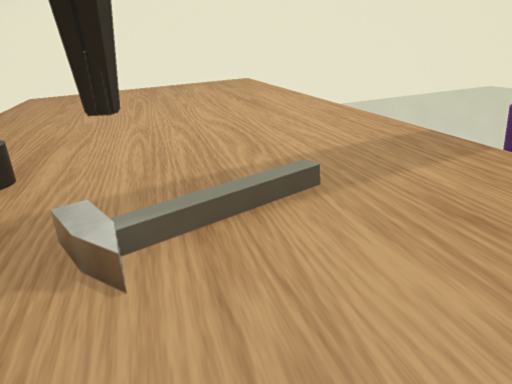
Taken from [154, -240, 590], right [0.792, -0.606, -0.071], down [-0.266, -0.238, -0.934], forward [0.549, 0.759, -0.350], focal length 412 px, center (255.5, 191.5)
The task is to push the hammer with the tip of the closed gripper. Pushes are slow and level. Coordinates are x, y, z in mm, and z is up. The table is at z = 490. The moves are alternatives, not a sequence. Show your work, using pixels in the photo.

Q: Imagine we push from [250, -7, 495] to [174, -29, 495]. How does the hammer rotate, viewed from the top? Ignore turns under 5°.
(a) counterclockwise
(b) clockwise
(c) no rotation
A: Center of mass: [107, 233]
Path: [163, 205] to [43, 260]
Looking along the push, its line passes 13 mm right of the center of mass.
Pushing on the right turns it counterclockwise.
Answer: a

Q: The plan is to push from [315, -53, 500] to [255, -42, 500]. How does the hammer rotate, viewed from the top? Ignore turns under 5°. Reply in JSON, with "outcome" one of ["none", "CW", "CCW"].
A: Center of mass: [107, 233]
Path: [287, 188] to [197, 211]
The line of the push goes through the center of mass.
The fingertip meets that side 80° from head-on, so it slides along it, and the force ends up right of the center of mass.
That turns it counterclockwise.
Answer: {"outcome": "CCW"}

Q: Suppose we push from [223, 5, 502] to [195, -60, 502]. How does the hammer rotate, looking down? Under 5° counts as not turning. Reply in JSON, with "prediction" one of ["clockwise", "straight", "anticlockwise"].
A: Center of mass: [107, 233]
Path: [112, 201] to [101, 254]
The line of the push goes through the center of mass.
The fingertip meets that side 67° from head-on, so it slides along it, and the force ends up left of the center of mass.
That turns it clockwise.
Answer: {"prediction": "clockwise"}

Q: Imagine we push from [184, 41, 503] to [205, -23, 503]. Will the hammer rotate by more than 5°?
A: Center of mass: [107, 233]
Path: [31, 202] to [97, 222]
Looking along the push, its line passes 2 mm left of the center of mass.
That leaves almost no lever to turn it.
Answer: No
